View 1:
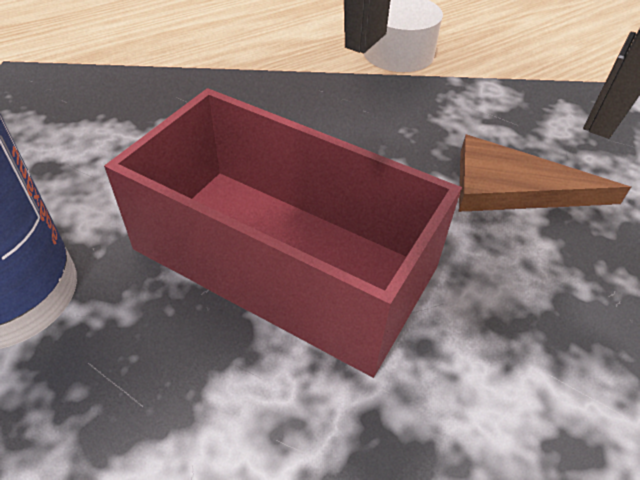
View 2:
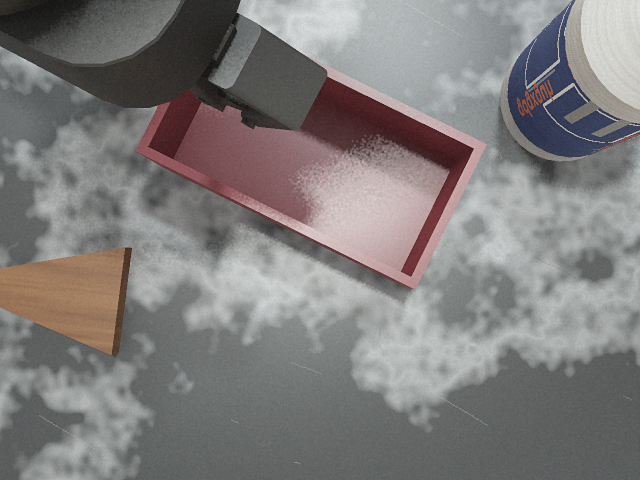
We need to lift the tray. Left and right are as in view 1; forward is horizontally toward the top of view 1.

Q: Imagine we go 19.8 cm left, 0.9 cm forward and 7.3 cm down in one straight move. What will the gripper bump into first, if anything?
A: The bottle
